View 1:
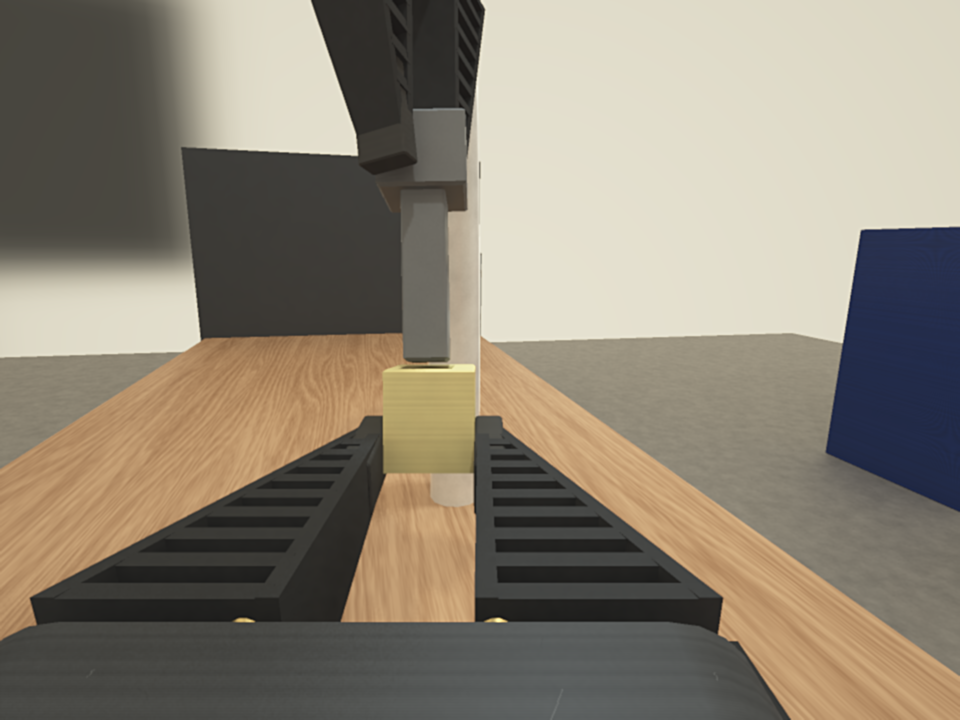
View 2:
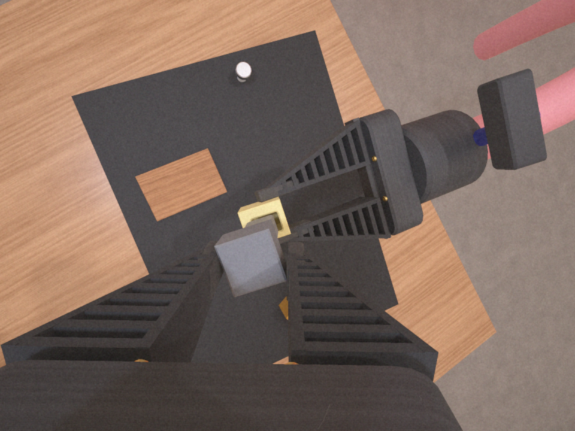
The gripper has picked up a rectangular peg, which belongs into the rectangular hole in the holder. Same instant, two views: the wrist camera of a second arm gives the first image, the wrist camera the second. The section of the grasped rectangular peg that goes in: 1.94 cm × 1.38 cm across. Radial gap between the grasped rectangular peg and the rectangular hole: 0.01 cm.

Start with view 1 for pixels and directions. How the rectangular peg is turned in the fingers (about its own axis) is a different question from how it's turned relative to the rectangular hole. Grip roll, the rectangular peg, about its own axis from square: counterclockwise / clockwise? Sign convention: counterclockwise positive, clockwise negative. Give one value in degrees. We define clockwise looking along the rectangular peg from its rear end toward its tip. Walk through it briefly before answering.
Across its tip, its midline runs from (409, 362) to (446, 361)
Square in the fingers, that would run from (411, 362) to (444, 361)
So it's rolled about 20° counterclockwise
Answer: 20
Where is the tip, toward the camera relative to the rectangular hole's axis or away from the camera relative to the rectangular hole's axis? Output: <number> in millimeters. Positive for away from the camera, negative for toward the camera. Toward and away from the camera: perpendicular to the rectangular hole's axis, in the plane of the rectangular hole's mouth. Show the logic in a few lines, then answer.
Tip at (428, 361), rectangular hole at (428, 367)
Gap along the axis ≈ 1.5 mm
Pushed straight in, it lands at (428, 366)
Its miss has a component of 0.6 px away from the camera
Scale that way ≈ 0.17 px/mm
Offset = 0.6 / 0.17 = 3.5 mm
Answer: 3.5
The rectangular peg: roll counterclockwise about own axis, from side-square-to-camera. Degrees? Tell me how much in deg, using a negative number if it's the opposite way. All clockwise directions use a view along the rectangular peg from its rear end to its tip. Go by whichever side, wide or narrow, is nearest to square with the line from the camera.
-5
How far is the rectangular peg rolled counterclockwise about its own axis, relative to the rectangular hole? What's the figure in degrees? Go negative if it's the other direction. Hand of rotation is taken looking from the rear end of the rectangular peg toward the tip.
1
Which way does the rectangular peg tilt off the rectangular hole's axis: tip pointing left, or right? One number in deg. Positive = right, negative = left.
1
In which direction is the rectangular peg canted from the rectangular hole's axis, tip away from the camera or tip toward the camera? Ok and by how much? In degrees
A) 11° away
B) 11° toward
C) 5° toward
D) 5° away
C
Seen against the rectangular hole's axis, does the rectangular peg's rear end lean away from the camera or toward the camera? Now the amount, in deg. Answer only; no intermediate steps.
Away, 5°
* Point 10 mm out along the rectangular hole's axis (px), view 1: (427, 335)
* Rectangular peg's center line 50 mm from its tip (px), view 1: (425, 207)
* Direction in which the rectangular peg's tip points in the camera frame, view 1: [0.02, 1.00, -0.04]
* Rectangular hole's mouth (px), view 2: (266, 225)
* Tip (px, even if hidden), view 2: (262, 227)
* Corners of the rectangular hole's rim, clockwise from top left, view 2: (250, 220), (276, 211), (283, 229), (256, 238)
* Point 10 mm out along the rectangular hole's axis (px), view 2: (266, 227)
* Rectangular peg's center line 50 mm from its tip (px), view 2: (256, 248)
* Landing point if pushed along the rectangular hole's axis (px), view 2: (262, 226)
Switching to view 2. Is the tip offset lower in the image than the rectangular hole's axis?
Yes
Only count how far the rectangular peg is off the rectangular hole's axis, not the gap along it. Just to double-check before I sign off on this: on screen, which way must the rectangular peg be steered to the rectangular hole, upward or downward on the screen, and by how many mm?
Upward, 1.3 mm
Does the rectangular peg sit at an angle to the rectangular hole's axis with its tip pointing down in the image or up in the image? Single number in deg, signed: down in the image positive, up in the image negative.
-2
